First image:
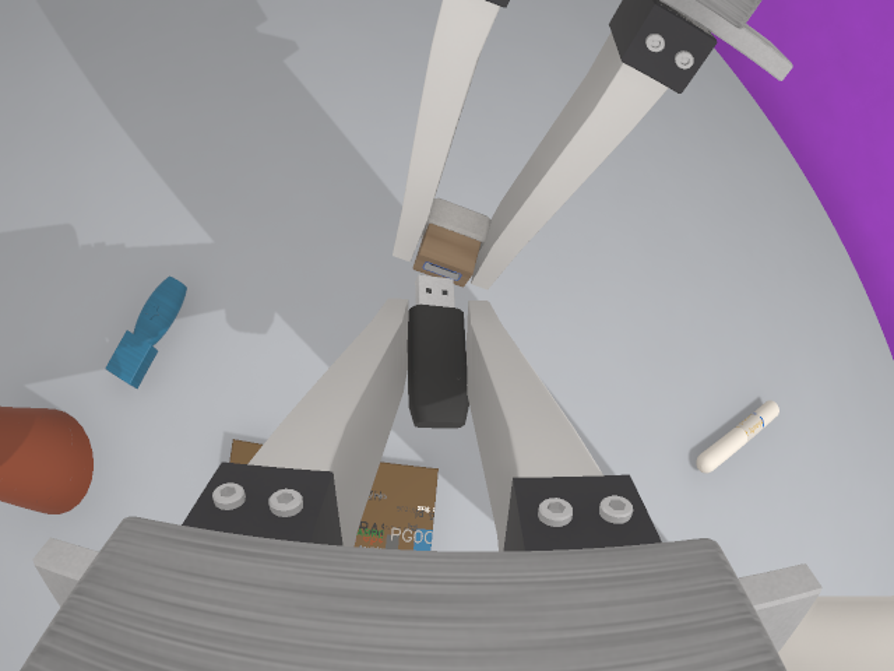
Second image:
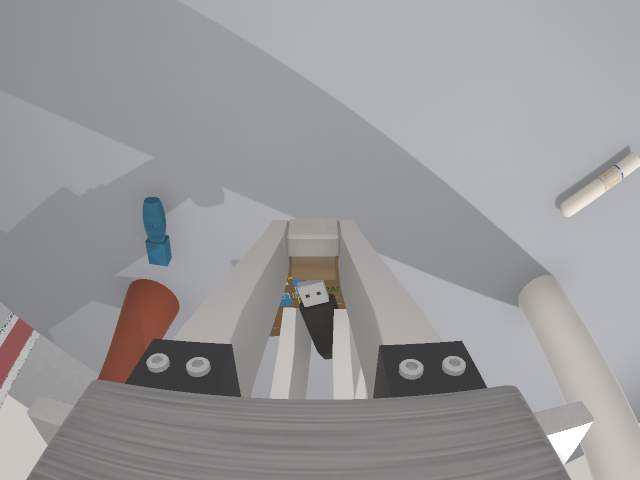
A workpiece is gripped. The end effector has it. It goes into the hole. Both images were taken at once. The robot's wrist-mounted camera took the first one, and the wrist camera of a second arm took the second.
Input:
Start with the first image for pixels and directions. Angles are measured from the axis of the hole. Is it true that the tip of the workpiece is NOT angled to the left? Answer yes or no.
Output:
no
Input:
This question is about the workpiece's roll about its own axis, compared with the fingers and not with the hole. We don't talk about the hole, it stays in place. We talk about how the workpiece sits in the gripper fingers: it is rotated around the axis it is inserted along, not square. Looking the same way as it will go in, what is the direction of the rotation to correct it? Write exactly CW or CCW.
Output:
CCW
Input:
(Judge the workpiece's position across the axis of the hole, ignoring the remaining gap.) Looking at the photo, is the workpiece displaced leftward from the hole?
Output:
Yes
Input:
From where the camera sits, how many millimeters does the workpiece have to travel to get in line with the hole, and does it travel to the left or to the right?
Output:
2 mm, to the right
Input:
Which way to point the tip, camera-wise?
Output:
Toward the camera.
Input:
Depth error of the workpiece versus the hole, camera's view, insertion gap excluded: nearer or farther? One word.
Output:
nearer
